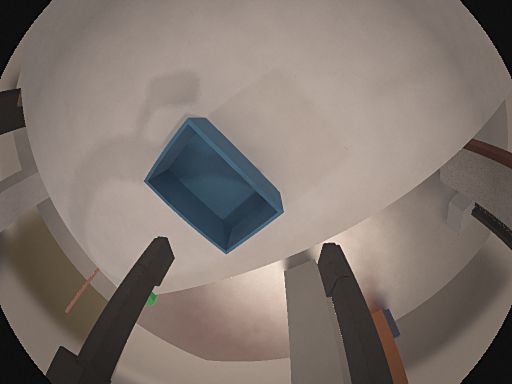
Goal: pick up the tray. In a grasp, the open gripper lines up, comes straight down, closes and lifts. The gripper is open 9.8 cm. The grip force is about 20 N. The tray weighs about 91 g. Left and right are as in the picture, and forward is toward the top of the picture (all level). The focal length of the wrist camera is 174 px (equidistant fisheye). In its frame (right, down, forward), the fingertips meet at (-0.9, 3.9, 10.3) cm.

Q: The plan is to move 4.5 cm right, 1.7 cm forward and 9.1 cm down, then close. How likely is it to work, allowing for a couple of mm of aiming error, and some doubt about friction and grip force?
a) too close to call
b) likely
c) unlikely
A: a
